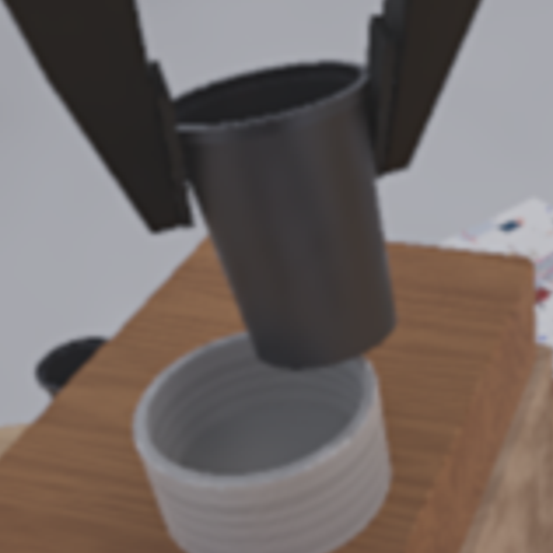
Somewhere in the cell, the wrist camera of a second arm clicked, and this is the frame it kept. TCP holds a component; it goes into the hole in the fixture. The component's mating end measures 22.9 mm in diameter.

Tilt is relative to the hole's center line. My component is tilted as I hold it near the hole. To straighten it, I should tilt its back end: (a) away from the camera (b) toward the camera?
b
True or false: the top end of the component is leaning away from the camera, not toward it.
True
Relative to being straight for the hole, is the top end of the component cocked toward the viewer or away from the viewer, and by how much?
Away from the viewer, 9°
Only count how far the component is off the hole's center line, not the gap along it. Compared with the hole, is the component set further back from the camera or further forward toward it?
Further back
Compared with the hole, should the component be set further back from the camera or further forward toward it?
Further forward
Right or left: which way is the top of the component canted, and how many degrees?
Left, 3 degrees
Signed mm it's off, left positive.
-12.5 mm
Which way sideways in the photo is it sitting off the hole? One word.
right
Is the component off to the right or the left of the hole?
It's off to the right.
